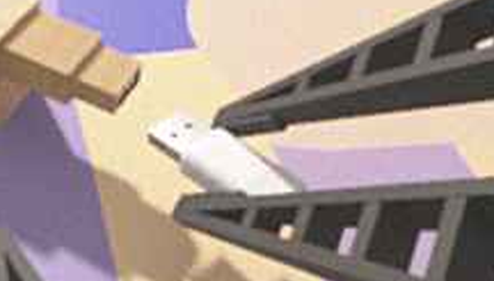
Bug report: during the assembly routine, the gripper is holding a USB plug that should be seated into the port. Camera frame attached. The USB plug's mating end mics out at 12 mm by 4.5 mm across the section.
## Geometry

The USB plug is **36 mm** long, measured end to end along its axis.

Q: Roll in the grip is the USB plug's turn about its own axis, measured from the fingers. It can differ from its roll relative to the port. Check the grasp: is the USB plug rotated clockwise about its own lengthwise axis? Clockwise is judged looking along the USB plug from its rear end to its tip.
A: yes

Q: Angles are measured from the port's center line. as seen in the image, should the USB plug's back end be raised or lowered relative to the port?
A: it should be raised.

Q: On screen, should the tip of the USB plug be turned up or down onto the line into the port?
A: down

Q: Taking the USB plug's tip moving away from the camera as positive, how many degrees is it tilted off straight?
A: 17°

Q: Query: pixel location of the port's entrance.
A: (128, 88)

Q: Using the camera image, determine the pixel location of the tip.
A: (163, 125)

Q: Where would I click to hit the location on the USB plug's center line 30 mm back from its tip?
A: (262, 192)

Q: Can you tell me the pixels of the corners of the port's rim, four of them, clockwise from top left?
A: (140, 68), (138, 81), (116, 109), (118, 95)

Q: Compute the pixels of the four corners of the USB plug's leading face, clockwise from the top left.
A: (147, 129), (180, 109), (178, 121), (146, 142)

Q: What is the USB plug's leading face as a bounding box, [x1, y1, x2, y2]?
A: [146, 109, 180, 142]

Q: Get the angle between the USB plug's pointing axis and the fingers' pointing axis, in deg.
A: 43°

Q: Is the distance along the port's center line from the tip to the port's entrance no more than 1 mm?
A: no

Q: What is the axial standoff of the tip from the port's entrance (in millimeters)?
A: 12.0 mm

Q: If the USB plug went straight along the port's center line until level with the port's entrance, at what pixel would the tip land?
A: (120, 107)

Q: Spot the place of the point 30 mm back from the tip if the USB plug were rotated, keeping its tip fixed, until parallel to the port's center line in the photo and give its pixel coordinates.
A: (281, 177)

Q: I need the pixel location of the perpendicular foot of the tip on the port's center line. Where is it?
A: (171, 106)

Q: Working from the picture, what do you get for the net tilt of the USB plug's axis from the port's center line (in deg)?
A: 19°
